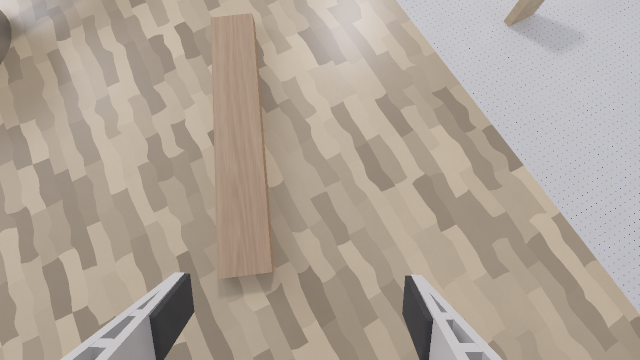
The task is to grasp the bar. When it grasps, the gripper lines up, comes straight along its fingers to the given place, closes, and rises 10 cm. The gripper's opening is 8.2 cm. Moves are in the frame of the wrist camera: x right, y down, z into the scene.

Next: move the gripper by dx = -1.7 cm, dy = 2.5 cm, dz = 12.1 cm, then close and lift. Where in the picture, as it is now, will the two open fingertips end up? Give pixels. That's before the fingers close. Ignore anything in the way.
[236, 266] and [339, 267]

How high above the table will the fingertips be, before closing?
1.1 cm

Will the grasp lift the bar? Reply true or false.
false

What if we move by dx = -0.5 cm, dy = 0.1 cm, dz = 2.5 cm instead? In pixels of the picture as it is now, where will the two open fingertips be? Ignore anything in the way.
[205, 275] and [378, 277]

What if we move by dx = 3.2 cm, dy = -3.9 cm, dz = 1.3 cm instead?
[279, 190] and [468, 191]
